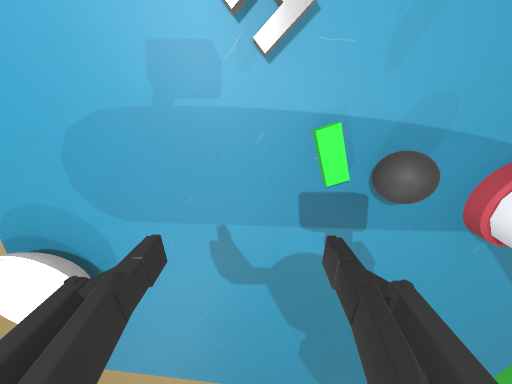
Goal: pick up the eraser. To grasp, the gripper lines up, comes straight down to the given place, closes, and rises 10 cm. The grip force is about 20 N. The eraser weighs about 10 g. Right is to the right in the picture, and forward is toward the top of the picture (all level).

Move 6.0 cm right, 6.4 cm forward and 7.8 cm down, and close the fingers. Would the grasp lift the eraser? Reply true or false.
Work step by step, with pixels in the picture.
Open fingertips: [263, 127] and [378, 126]
Their height above the table: 0.7 cm
Way in: clear.
The fingers overlap it by 0.4 cm from their tips.
Width at the pads: 2.4 cm
Once gripped, the pads press on it about 15° from head-on.
Weight: about 10 g
Center of mass: [331, 155], 2.2 cm horizontally from the middle of where it's gripped
The pads can hold that.
Answer: true

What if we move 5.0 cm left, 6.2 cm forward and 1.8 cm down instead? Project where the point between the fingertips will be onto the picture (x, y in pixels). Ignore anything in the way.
[154, 138]

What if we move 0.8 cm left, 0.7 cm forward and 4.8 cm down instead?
[238, 202]

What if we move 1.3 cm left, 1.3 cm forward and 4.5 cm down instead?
[232, 196]

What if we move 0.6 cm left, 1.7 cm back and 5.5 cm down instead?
[242, 222]
